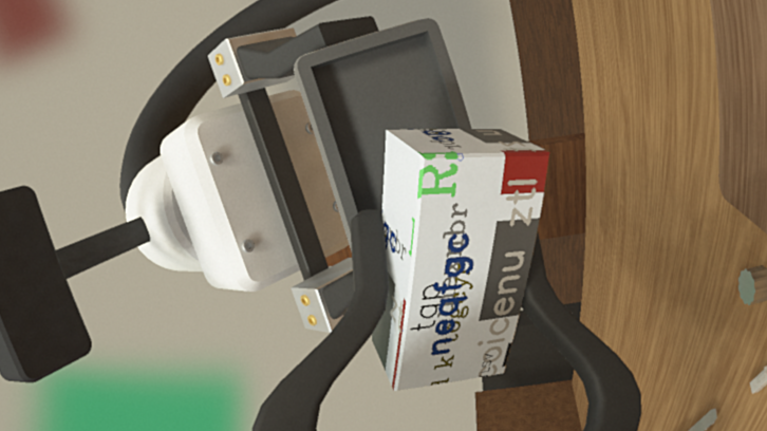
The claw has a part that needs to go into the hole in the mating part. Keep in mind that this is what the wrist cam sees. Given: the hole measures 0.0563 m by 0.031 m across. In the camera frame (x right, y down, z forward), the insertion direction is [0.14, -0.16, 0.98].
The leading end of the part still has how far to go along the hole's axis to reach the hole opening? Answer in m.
Can't tell exactly from nearly end-on: about 0.0020 to 0.0160 m. A side view would help.
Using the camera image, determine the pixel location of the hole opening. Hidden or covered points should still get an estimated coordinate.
[404, 156]
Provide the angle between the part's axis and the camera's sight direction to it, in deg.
34
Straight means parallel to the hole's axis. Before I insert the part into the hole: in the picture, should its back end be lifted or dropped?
Lifted
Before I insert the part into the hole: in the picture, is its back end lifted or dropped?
Dropped
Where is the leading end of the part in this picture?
[435, 239]
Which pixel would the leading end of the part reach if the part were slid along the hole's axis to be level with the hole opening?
[428, 231]
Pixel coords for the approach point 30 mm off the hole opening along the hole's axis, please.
[426, 165]
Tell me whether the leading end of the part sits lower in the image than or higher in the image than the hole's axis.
Lower
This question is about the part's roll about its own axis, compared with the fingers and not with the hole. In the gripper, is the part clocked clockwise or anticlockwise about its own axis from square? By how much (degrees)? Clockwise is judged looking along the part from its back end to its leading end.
1° clockwise
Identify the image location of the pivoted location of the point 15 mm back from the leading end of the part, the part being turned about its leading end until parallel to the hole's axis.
[448, 255]
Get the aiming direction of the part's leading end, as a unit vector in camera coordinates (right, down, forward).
[-0.08, -0.36, 0.93]
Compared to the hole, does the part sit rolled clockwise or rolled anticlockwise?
Clockwise
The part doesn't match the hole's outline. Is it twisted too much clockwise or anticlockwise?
clockwise
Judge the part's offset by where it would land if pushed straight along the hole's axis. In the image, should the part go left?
Yes
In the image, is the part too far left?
No
